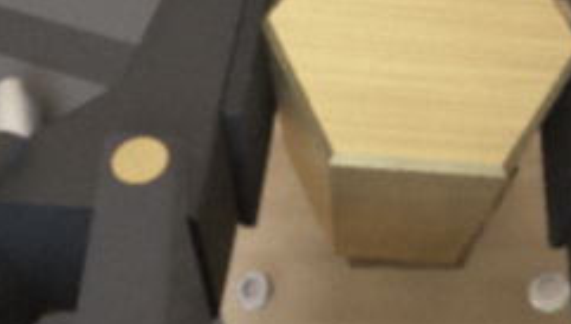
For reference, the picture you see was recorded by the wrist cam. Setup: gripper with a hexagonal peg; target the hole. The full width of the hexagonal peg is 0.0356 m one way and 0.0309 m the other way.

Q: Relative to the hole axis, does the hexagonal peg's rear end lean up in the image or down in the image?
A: up
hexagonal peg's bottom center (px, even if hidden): (400, 161)
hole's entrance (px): (409, 172)
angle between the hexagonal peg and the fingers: 75 degrees
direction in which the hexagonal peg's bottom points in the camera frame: [-0.09, 0.42, 0.90]
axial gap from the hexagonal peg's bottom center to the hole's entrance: 6.4 mm
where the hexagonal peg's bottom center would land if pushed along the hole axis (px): (409, 172)
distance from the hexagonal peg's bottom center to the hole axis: 0.0 mm
